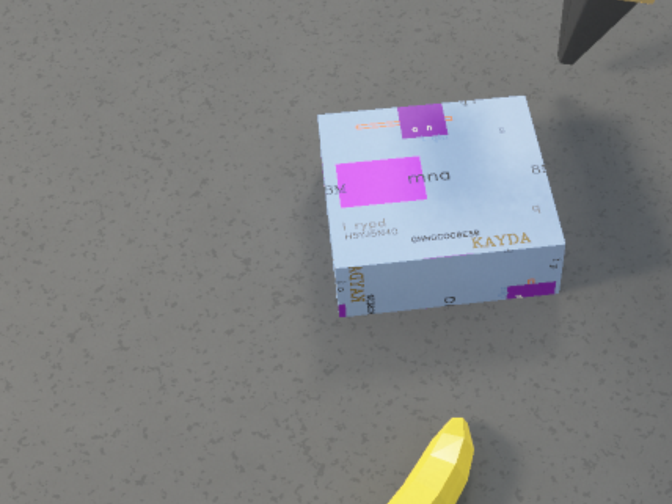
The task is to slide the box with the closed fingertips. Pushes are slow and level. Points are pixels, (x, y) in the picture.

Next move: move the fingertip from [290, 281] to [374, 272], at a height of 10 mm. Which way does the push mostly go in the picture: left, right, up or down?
right

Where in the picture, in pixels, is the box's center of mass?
[435, 202]

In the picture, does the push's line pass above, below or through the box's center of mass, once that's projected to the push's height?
Below it

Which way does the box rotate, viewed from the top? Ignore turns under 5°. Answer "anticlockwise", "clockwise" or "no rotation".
anticlockwise
